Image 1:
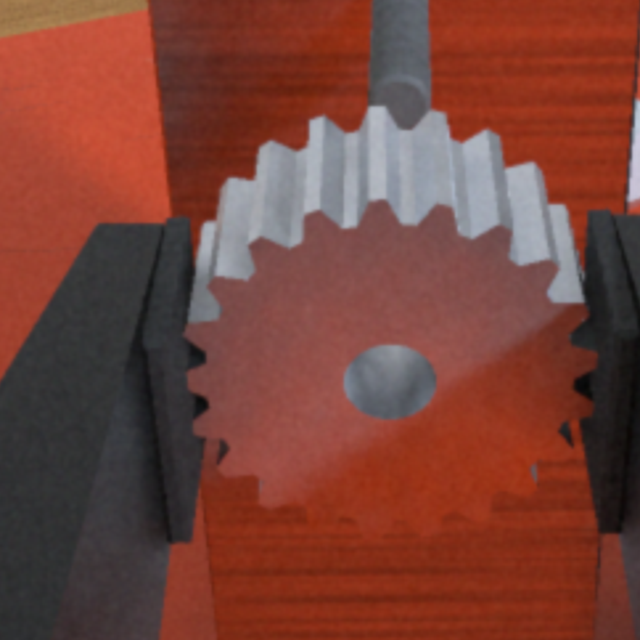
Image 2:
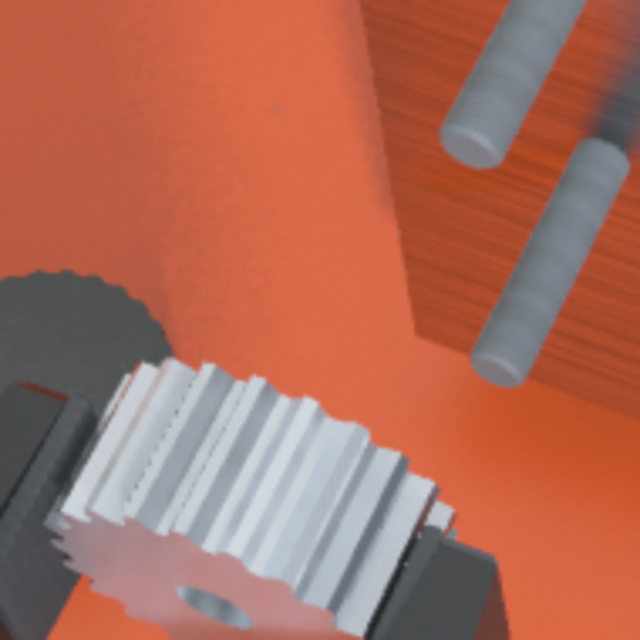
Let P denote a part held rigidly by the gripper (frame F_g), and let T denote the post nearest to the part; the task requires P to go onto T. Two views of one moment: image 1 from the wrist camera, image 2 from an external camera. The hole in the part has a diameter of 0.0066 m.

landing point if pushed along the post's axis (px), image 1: [390, 104]
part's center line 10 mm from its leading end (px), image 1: [389, 354]
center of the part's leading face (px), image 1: [388, 279]
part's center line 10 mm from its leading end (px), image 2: [234, 568]
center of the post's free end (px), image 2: [467, 151]

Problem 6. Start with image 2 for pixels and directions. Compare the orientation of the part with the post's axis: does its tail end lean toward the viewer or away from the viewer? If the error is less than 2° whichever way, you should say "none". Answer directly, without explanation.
none
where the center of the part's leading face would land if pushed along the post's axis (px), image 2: [459, 147]
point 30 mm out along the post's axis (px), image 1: [398, 268]
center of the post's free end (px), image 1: [399, 105]

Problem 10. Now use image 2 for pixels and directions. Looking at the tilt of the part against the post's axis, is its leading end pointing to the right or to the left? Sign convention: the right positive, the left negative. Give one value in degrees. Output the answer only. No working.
-1
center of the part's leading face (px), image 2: [290, 458]

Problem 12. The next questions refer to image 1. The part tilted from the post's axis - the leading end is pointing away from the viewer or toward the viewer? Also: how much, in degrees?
toward, 2°
